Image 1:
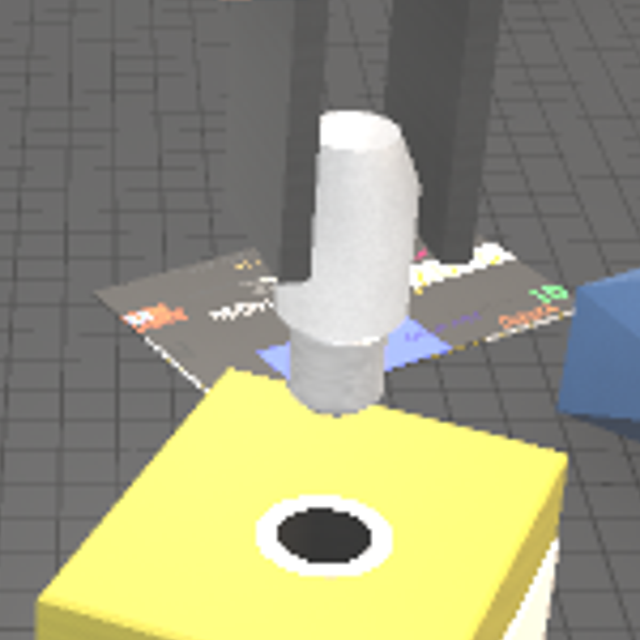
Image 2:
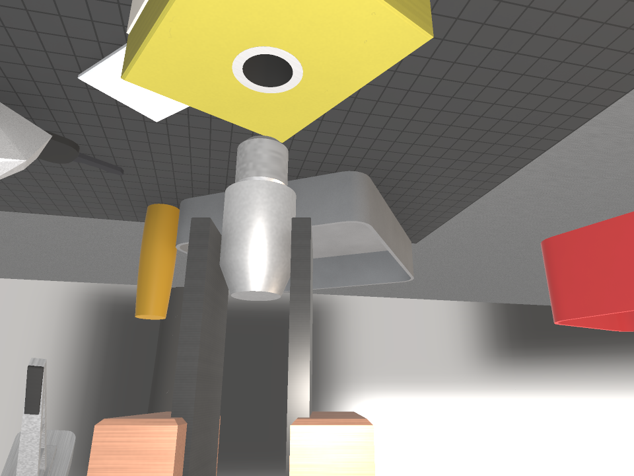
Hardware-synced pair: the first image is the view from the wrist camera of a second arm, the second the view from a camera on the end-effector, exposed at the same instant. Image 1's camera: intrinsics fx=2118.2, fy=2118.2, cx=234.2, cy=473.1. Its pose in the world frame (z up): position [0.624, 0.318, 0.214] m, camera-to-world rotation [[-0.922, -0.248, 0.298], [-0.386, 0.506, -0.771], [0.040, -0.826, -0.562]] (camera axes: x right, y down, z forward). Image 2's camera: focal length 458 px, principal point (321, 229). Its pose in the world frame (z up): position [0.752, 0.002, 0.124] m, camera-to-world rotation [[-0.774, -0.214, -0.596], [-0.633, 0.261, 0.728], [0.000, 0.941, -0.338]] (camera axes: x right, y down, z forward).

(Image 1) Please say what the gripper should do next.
It's lined up and straight, so slide it straight in.
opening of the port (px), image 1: (324, 535)
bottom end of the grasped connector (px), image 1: (333, 398)
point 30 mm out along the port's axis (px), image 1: (339, 350)
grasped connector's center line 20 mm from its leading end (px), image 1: (344, 266)
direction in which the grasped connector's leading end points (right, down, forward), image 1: [-0.04, 0.83, 0.56]
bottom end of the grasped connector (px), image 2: (263, 144)
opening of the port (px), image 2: (267, 71)
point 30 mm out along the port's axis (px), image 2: (263, 171)
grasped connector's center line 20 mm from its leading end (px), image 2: (259, 218)
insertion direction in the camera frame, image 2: [0.00, -0.94, 0.34]
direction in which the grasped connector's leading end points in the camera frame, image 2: [0.00, -0.94, 0.34]
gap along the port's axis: 22.5 mm
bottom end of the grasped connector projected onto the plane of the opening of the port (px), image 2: (266, 71)
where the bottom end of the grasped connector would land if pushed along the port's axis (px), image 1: (323, 536)
